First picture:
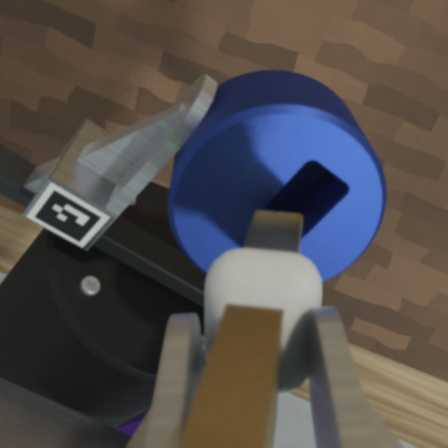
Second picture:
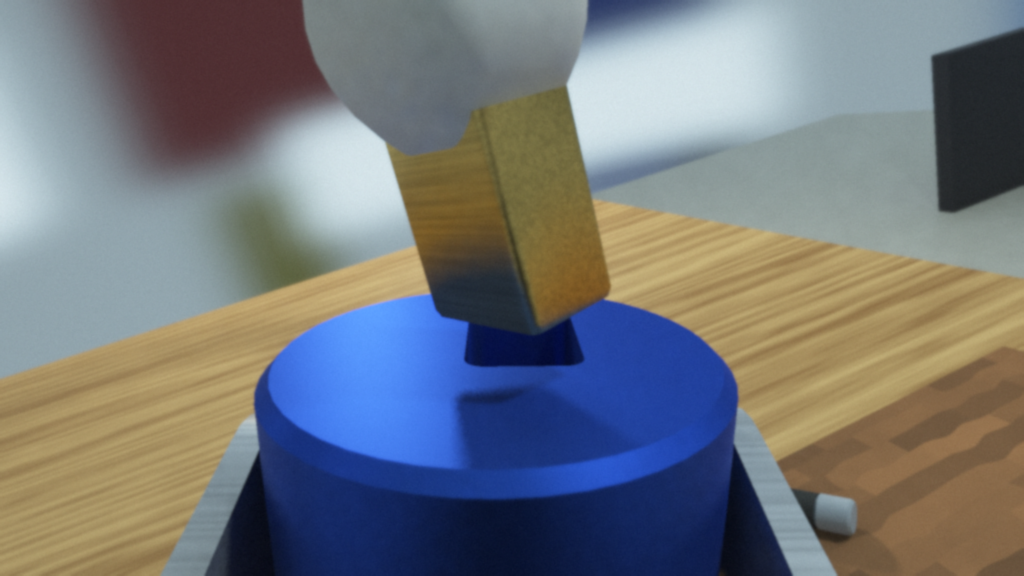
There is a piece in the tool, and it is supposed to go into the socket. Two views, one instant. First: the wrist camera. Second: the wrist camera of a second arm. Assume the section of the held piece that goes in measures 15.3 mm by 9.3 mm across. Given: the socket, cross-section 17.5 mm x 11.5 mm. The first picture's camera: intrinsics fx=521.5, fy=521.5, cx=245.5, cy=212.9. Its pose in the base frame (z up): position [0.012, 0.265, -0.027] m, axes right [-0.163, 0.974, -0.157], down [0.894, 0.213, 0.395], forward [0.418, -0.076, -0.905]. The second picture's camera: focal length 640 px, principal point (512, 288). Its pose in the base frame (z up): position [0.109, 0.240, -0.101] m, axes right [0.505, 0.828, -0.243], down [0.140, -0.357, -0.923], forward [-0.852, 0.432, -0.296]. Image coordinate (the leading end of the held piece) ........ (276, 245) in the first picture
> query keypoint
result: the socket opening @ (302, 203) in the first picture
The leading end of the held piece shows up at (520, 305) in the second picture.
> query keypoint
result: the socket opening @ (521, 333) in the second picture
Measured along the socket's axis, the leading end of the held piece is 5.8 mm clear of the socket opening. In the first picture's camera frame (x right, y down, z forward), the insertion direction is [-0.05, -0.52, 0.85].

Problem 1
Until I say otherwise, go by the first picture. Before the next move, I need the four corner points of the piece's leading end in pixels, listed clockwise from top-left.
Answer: (256, 210), (301, 214), (296, 280), (253, 275)
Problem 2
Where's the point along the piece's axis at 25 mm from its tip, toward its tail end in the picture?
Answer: (262, 316)
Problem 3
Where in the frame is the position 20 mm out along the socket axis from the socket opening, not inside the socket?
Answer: (319, 263)
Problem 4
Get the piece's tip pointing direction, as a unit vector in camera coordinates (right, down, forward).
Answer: [0.14, -0.38, 0.91]
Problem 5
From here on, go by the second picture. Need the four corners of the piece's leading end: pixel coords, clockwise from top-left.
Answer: (438, 316), (508, 283), (612, 294), (535, 336)
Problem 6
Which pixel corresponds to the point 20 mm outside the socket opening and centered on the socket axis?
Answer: (522, 139)
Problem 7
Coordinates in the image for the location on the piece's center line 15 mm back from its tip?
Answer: (476, 141)
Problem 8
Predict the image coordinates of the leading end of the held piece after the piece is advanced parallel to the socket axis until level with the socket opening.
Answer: (520, 365)
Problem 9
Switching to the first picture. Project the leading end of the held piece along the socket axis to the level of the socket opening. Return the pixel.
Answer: (274, 230)
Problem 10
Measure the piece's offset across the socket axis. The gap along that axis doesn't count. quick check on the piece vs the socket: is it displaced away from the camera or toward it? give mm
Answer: away from the camera, 4.9 mm
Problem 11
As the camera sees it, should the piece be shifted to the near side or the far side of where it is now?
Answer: the near side
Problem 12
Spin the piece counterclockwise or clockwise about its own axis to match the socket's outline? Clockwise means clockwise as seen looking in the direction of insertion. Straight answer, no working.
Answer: Clockwise
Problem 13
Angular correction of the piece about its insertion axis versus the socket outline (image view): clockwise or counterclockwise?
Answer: clockwise
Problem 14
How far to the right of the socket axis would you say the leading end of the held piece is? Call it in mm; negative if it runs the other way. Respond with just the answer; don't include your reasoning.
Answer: -6.9
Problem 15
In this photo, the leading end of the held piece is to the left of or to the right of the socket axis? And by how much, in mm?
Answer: 6.9 mm left
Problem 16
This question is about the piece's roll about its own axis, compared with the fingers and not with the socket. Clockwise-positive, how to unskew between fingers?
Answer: -4°
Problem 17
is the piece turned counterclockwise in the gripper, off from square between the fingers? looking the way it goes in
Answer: no
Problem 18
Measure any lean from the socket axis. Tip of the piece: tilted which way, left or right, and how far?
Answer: 9° to the right
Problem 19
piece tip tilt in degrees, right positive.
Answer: 9
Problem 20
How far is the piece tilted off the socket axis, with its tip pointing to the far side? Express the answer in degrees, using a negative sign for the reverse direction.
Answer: 11
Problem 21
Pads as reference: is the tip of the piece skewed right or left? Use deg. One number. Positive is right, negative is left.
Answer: 9
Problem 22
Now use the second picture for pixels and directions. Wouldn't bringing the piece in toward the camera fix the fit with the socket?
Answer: No
